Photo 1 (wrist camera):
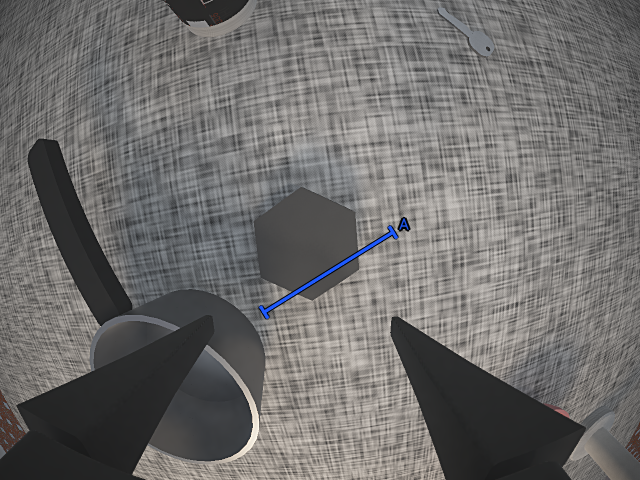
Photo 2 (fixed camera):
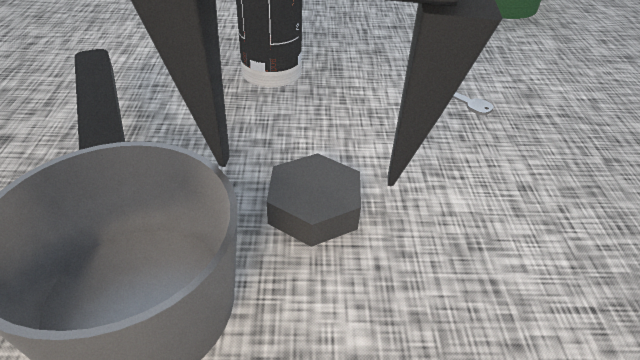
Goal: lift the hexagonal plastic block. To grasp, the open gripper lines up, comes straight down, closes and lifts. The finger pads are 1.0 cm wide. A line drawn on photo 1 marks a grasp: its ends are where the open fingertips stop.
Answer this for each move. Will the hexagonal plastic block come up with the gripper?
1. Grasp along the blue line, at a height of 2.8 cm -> No.
